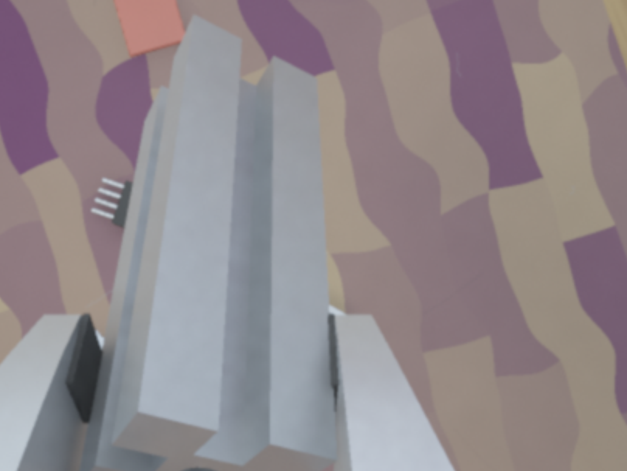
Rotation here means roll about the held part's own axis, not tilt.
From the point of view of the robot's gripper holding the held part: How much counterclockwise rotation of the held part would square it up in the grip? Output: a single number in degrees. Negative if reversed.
29
